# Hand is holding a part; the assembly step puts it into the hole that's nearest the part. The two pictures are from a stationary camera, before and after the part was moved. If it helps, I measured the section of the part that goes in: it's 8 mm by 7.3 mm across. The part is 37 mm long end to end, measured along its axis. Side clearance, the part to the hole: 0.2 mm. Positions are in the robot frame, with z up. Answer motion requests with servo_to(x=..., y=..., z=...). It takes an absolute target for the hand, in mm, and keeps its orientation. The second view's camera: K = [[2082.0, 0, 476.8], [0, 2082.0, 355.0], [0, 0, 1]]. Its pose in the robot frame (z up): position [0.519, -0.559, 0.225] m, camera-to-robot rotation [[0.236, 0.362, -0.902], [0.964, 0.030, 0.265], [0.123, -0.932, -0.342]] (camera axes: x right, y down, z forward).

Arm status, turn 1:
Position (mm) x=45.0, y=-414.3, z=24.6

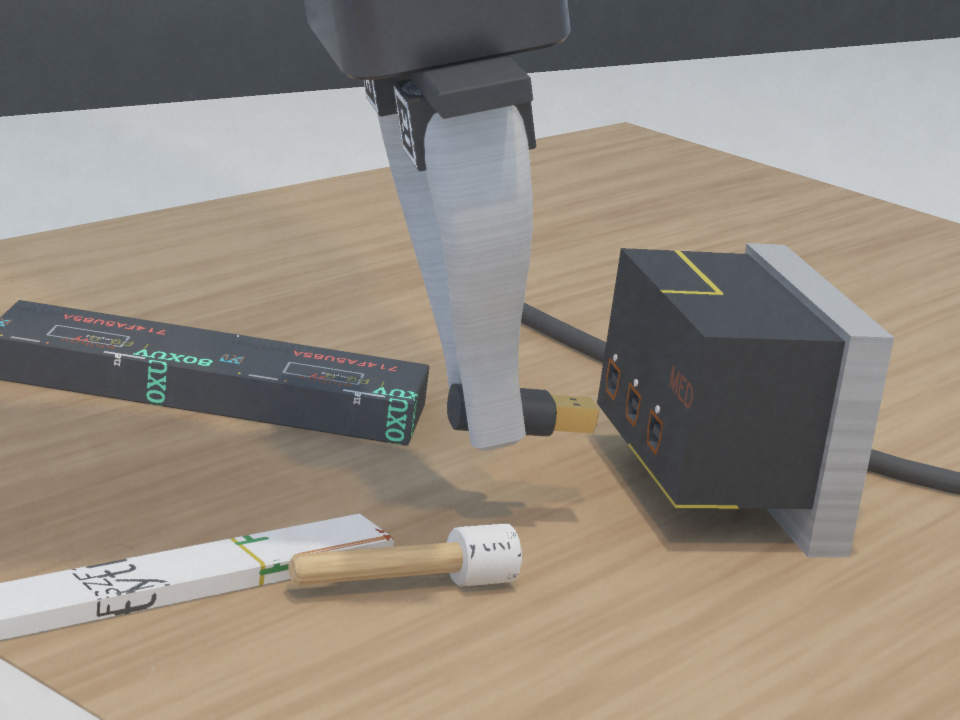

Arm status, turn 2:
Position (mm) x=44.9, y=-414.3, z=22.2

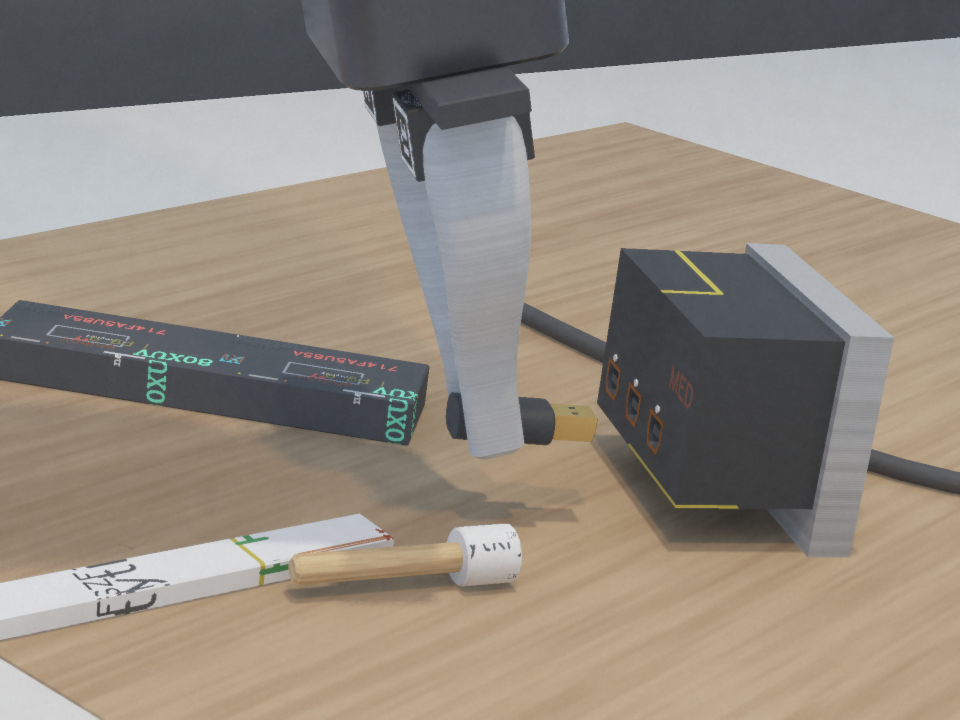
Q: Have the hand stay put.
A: servo_to(x=44.9, y=-414.3, z=22.2)

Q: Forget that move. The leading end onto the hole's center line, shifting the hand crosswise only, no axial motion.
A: servo_to(x=42.2, y=-414.3, z=19.3)
